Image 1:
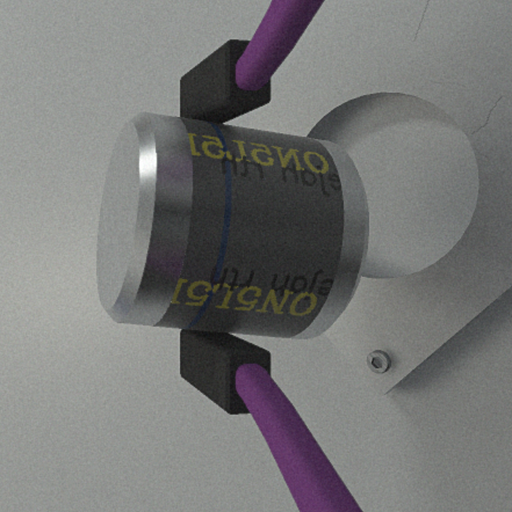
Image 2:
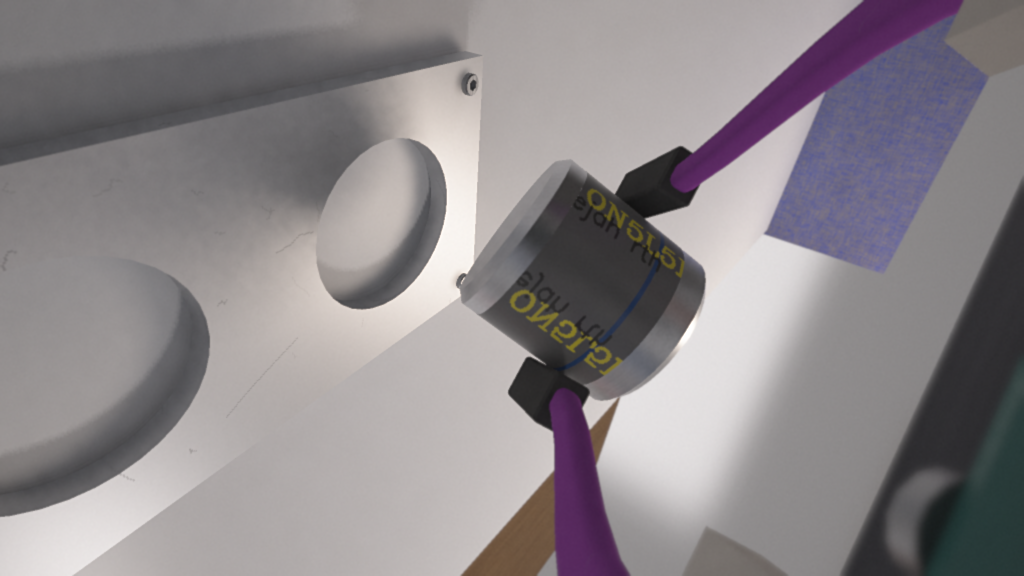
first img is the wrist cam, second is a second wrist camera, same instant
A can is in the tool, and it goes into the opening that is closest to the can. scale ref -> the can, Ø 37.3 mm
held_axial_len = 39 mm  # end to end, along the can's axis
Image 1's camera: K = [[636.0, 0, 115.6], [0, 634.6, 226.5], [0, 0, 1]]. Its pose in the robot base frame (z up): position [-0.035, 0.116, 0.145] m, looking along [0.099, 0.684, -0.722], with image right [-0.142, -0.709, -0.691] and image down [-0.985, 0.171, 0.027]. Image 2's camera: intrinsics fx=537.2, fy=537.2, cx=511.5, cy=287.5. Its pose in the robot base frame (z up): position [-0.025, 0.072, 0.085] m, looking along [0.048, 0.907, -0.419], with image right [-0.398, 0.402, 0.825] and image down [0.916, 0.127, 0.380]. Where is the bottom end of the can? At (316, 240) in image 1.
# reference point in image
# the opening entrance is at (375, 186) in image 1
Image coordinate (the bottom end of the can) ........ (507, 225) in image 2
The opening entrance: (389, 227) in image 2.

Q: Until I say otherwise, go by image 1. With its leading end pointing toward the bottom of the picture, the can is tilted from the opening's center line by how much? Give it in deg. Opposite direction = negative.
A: +8
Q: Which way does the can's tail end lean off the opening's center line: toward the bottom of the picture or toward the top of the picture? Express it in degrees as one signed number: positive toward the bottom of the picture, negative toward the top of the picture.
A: -8
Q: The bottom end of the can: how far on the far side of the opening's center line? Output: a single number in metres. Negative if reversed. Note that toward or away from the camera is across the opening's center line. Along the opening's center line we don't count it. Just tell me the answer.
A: +0.0009
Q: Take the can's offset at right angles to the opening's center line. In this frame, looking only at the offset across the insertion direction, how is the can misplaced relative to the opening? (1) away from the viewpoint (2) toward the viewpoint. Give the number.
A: 1
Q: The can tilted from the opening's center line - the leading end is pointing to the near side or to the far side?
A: Near side
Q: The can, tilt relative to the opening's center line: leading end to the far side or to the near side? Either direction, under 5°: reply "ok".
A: Near side
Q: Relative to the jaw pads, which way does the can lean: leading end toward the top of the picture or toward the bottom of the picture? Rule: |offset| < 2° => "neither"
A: Down
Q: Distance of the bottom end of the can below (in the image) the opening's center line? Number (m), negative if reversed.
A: +0.0108
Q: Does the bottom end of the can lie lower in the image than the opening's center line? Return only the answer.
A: Yes
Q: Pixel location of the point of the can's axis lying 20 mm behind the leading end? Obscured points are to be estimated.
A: (216, 228)
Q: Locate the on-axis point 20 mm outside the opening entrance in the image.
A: (334, 184)
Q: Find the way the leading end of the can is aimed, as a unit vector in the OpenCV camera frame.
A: [0.97, 0.12, 0.20]
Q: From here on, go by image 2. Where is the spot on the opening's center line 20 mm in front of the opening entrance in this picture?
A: (459, 259)
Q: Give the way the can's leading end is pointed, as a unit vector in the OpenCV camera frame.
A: [-0.79, -0.59, -0.16]
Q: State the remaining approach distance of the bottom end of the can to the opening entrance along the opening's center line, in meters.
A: 0.0259 m
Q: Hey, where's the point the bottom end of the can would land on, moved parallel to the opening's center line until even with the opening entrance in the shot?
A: (414, 188)
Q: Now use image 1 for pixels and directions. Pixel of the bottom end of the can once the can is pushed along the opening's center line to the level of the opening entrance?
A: (371, 235)
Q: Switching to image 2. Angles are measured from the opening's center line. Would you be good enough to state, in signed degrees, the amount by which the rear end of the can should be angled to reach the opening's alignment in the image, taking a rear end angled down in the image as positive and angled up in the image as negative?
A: -14°
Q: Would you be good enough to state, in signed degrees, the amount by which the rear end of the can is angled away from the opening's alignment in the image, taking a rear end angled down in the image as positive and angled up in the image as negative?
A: +14°
